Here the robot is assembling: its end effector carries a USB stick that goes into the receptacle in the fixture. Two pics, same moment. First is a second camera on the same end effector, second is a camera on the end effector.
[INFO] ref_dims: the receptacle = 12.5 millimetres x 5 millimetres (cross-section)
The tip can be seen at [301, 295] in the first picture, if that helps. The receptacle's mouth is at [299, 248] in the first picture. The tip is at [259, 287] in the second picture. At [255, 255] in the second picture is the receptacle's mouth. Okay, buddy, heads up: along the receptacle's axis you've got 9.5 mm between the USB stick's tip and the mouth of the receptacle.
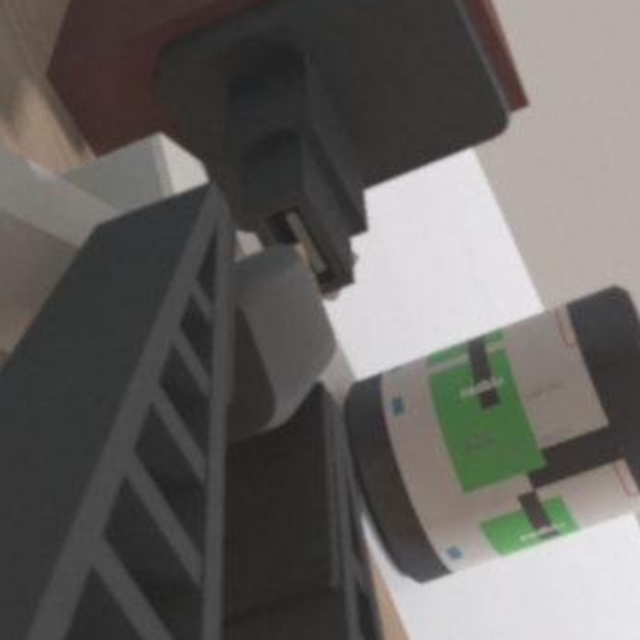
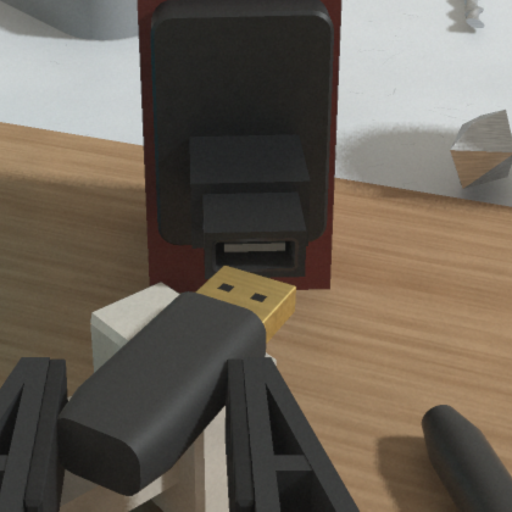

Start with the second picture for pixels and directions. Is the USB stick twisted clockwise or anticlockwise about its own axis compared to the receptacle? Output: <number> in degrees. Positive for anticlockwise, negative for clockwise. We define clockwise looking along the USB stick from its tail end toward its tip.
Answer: -1
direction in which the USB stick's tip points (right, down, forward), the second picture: [0.50, -0.35, 0.79]
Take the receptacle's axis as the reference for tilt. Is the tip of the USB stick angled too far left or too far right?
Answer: Too far right
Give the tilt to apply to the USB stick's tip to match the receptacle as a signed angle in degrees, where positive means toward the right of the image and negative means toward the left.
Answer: -30°
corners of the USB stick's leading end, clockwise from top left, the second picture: [224, 264], [297, 285], [295, 312], [223, 289]
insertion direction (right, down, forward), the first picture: [0.00, -0.42, 0.91]
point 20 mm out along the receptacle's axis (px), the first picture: [303, 352]
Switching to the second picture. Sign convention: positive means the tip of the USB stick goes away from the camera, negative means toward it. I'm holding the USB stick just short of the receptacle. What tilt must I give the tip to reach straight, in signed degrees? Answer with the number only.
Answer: -5
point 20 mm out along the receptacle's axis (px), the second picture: [264, 328]
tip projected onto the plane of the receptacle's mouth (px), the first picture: [300, 249]
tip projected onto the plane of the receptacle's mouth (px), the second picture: [255, 255]
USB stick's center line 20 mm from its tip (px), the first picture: [269, 324]
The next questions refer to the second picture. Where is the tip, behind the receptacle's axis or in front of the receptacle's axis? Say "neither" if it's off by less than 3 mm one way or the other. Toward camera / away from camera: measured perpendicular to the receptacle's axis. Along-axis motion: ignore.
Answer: neither
